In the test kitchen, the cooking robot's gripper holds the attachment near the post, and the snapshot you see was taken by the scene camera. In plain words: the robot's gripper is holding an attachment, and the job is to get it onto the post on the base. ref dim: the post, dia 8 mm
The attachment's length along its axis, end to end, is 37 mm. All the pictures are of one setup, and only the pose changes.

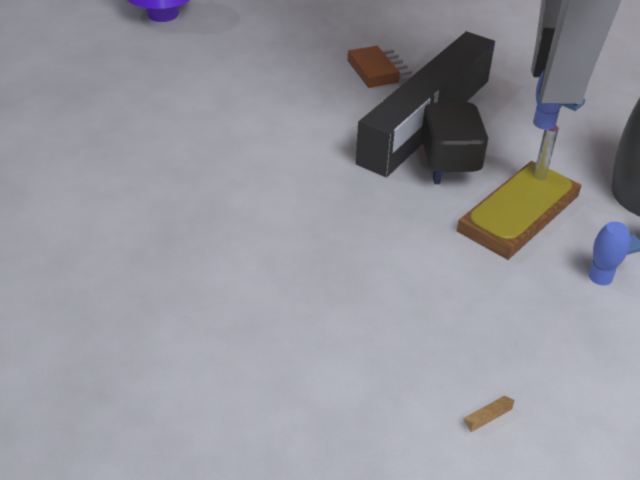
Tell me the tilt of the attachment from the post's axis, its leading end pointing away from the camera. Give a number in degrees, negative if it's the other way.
0
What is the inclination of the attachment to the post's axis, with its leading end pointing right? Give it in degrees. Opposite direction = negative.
0
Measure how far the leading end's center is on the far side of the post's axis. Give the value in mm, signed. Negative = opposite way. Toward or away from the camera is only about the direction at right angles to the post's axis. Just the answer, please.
-1.6
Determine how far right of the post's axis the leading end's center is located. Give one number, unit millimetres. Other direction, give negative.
-4.7
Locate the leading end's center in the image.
(544, 123)
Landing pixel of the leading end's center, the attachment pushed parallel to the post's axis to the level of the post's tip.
(543, 127)
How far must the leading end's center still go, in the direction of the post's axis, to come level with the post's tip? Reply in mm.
2.6 mm

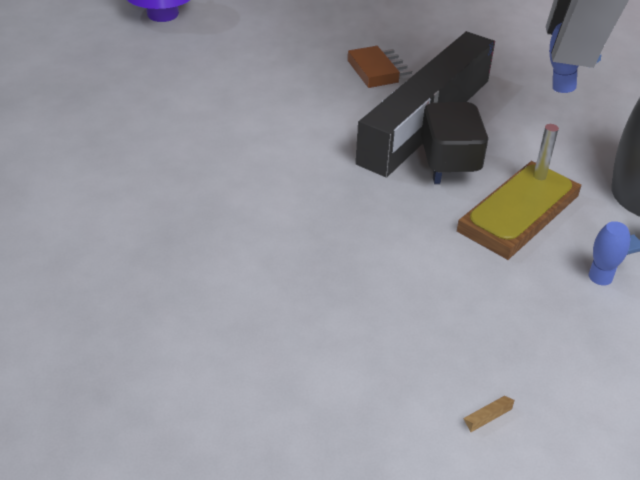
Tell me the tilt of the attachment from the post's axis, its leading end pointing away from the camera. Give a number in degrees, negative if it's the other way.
-1
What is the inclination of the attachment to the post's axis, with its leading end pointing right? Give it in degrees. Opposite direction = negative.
10
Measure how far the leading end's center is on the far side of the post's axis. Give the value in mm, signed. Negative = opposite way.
-1.1
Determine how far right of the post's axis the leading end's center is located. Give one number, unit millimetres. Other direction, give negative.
1.4
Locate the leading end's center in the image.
(564, 87)
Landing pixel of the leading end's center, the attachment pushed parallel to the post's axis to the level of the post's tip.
(554, 129)
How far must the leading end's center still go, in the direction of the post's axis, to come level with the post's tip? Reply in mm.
28.2 mm

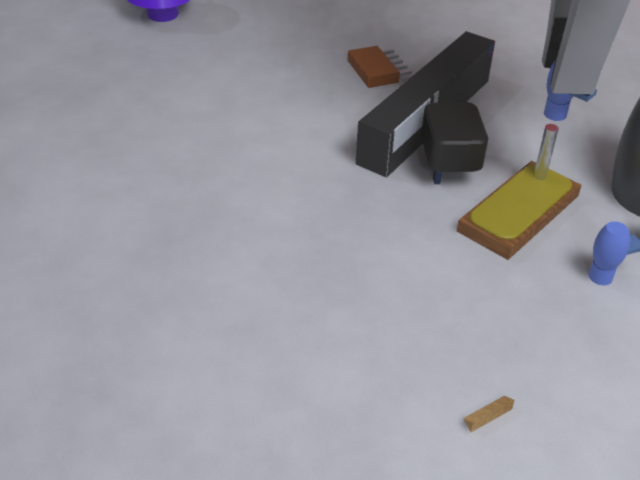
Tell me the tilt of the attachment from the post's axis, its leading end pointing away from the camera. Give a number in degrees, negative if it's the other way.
0
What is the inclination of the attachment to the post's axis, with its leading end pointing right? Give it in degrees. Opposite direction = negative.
0
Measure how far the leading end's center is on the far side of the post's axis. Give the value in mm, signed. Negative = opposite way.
0.0
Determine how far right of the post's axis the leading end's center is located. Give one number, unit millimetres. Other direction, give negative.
0.0
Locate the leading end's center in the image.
(555, 114)
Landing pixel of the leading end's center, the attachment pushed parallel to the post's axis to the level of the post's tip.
(551, 127)
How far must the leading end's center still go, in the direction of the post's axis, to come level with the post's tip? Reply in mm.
8.8 mm

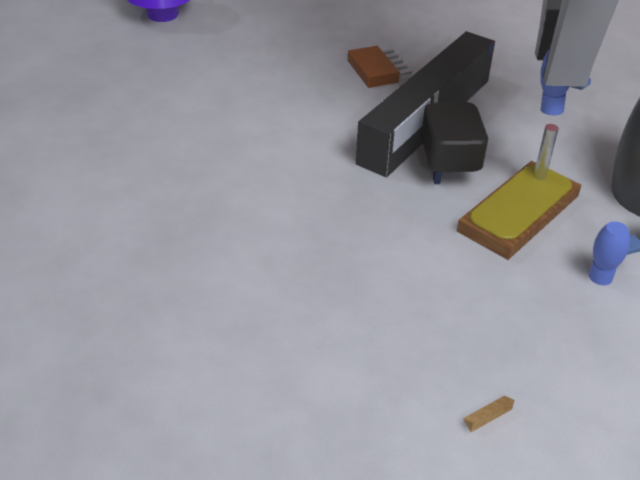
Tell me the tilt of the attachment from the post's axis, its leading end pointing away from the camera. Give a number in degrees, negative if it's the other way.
-7
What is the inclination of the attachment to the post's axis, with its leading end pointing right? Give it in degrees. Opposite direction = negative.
6
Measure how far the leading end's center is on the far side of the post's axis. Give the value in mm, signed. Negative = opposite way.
-1.0
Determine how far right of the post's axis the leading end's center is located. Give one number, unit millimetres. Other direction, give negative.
-2.2
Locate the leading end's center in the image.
(552, 110)
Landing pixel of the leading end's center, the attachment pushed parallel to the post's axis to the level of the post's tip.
(547, 127)
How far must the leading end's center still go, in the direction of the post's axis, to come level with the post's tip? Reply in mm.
11.8 mm

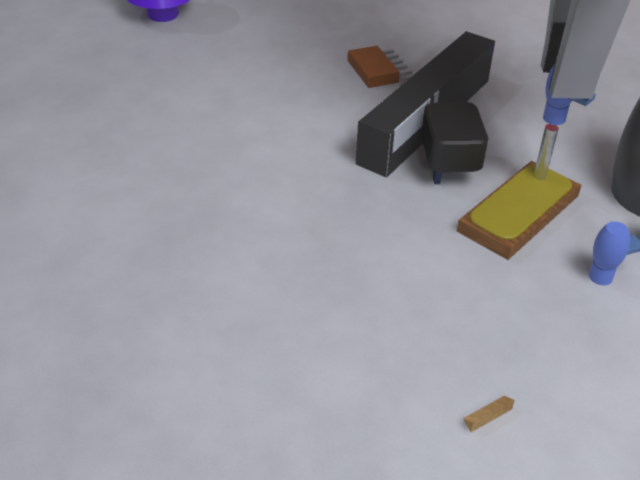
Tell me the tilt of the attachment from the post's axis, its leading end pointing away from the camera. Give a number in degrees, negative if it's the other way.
0
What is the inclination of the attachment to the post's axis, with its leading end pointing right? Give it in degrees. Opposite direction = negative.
0
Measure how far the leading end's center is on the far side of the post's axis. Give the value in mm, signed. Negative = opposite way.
0.0
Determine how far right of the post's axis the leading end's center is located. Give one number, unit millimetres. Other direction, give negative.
0.1
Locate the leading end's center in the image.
(554, 119)
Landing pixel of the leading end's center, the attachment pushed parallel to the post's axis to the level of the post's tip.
(552, 127)
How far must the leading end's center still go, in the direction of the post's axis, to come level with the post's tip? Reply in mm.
6.0 mm

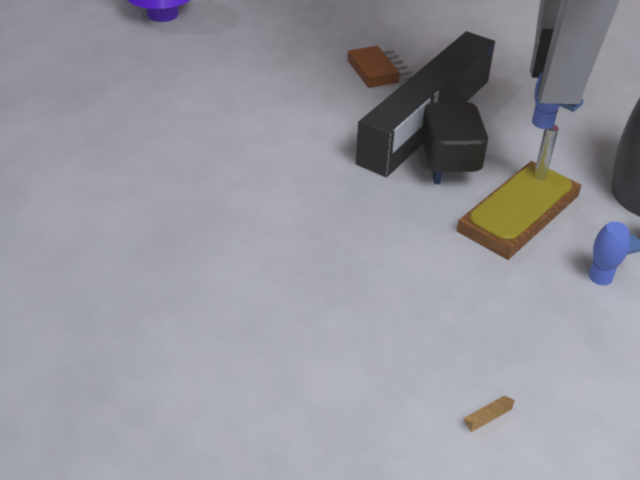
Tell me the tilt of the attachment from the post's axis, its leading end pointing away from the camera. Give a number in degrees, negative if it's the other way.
2
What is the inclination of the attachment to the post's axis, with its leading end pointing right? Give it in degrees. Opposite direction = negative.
0
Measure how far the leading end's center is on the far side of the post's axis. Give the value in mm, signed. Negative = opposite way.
2.5
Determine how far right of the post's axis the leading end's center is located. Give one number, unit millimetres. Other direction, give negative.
-5.7
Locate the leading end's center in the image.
(542, 122)
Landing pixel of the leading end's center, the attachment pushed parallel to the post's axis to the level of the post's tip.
(542, 123)
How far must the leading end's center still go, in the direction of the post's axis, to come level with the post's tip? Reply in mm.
0.4 mm

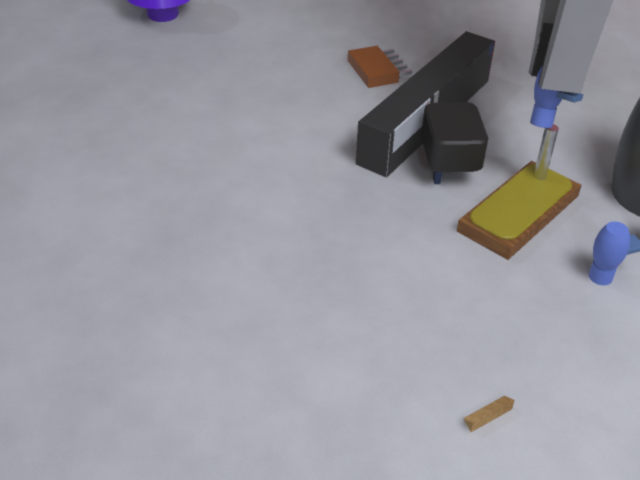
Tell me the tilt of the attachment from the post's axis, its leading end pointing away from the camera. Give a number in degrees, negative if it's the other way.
-17
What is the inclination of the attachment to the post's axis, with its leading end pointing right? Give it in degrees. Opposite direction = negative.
0
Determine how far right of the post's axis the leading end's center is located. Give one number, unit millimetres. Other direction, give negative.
-6.4
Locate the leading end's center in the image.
(541, 124)
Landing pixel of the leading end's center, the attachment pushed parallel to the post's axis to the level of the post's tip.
(540, 127)
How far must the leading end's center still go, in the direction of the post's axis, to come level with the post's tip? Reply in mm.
2.0 mm

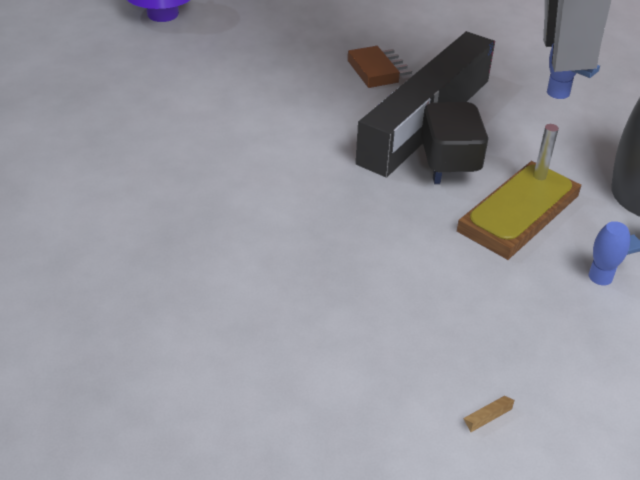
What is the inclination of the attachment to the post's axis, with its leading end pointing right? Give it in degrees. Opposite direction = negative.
1
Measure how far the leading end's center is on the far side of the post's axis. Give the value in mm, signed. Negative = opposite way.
2.7
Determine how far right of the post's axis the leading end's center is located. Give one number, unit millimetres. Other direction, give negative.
-1.2
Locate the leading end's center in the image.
(558, 93)
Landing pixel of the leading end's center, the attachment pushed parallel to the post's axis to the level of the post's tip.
(550, 124)
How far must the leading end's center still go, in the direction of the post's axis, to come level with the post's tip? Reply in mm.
21.7 mm
